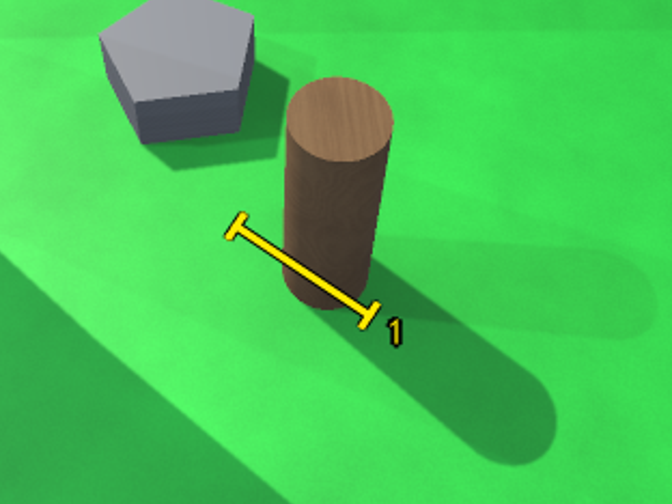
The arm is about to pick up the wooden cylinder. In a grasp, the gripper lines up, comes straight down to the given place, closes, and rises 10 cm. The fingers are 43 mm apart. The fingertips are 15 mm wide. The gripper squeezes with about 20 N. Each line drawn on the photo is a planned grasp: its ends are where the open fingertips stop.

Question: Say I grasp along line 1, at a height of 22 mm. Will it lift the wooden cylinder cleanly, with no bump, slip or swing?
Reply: Yes.
